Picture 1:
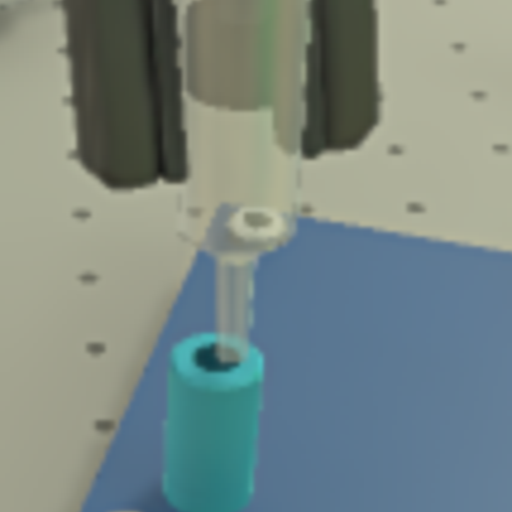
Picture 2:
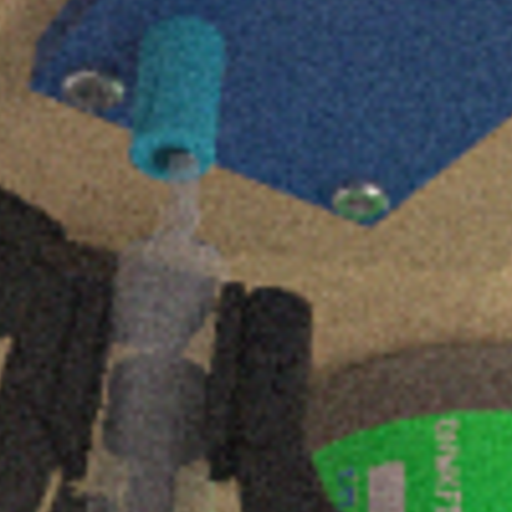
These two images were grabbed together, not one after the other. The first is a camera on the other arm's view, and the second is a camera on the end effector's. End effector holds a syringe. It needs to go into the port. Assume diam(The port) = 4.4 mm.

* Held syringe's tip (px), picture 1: [231, 354]
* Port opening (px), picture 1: [216, 358]
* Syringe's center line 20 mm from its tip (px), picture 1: [239, 148]
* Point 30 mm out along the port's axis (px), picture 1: [237, 48]
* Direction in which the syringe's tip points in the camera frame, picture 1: [0.00, 0.78, 0.63]
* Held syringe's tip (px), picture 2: [185, 162]
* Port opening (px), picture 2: [171, 158]
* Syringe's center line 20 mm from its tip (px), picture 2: [167, 329]
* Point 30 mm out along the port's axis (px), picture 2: [146, 432]
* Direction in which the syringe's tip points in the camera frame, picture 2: [-0.01, -0.81, 0.58]
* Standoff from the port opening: 0.2 mm
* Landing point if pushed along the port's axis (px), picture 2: [185, 160]
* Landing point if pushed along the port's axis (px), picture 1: [231, 356]

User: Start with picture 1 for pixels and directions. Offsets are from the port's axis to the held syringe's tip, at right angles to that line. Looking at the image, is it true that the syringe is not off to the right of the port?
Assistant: No

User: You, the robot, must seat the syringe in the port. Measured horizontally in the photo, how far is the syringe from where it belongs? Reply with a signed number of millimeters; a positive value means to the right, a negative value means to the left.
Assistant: +1.4 mm

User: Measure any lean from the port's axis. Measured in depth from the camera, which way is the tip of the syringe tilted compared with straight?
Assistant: Toward the camera
